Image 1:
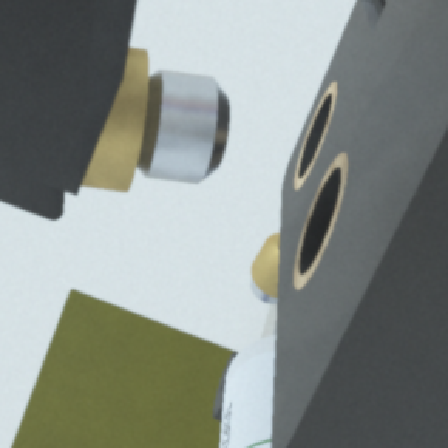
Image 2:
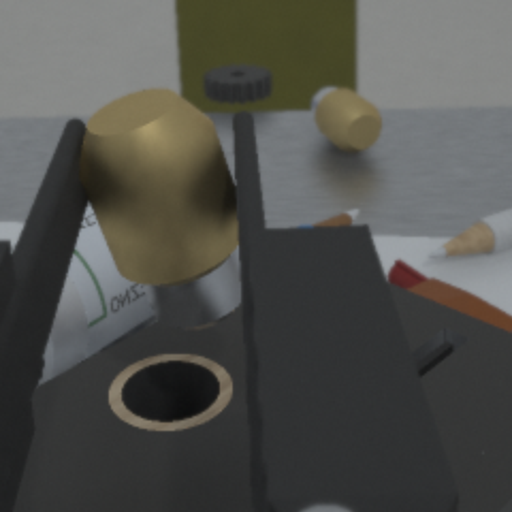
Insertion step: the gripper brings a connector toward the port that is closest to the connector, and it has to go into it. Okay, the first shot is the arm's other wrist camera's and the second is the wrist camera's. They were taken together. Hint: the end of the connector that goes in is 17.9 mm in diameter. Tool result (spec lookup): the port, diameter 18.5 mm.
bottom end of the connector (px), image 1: [219, 132]
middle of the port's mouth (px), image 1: [319, 220]
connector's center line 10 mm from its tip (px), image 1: [159, 124]
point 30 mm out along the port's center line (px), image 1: [142, 158]
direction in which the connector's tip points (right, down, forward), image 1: [0.99, 0.13, 0.02]
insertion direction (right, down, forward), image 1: [0.93, 0.33, -0.15]
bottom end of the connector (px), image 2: [205, 305]
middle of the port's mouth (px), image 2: [170, 390]
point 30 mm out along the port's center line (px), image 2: [160, 245]
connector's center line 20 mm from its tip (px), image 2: [170, 211]
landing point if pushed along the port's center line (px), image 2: [211, 399]
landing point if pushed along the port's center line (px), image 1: [337, 172]

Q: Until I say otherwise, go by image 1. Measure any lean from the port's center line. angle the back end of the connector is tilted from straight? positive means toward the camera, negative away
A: +10.1°

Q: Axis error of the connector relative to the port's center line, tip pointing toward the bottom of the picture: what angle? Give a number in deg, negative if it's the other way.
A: -11.5

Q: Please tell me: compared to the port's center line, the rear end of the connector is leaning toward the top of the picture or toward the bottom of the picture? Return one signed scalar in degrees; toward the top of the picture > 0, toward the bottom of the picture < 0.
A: -11.5

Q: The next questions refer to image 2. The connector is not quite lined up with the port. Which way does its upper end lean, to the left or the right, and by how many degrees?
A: To the left, 14.8°

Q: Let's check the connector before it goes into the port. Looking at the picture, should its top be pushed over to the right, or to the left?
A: Right
